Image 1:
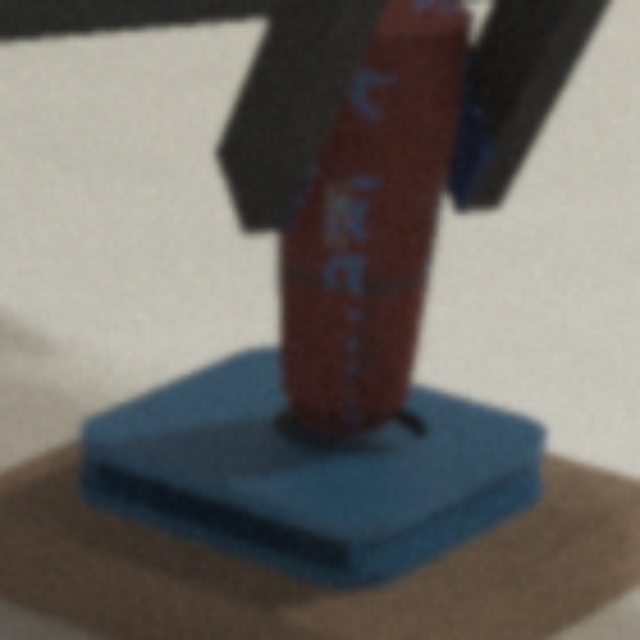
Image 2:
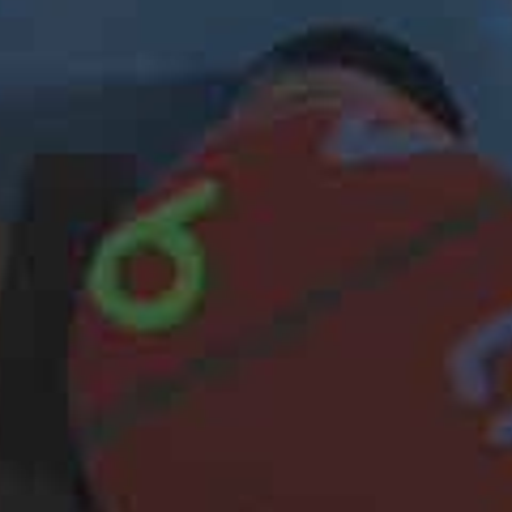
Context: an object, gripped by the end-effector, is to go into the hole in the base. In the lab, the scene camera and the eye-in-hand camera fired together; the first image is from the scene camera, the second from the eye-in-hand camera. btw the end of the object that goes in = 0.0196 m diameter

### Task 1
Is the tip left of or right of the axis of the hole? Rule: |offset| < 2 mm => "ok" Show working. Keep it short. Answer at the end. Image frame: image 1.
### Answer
Tip at [342, 418], hole at [349, 425]
Gap along the axis ≈ 1.6 mm
Pushed straight in, it lands at [341, 428]
Its miss has a component of 7.8 px left
Scale that way ≈ 6.62 px/mm
Offset = 7.8 / 6.62 = 1.2 mm
Final answer: ok
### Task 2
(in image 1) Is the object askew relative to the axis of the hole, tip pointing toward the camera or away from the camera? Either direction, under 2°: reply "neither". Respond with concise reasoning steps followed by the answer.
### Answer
If it were straight, the object would be seen about 68° from end-on
It's seen about 69° from end-on
Its rear end leans 69 - 68 = 1° away from the camera, so its tip points toward the camera
Final answer: neither
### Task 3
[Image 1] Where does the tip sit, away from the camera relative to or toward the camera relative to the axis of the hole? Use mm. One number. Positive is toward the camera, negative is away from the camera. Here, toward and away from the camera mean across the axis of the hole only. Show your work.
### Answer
Tip at [342, 418], hole at [349, 425]
Gap along the axis ≈ 1.6 mm
Pushed straight in, it lands at [341, 428]
Its miss has a component of 3.6 px toward the camera
Scale that way ≈ 2.47 px/mm
Offset = 3.6 / 2.47 = 1.5 mm
Final answer: 1.5
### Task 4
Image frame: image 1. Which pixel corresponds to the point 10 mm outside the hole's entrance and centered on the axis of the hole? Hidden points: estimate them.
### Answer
[353, 364]
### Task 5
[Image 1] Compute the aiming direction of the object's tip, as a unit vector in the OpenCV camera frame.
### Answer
[-0.01, 0.91, 0.42]
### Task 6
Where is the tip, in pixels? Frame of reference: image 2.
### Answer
[321, 164]
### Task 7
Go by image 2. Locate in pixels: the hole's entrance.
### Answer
[340, 152]
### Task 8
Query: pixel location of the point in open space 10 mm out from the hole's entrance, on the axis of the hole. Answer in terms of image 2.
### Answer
[340, 174]
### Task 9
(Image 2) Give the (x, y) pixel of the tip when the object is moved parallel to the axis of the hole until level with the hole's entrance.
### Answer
[322, 161]
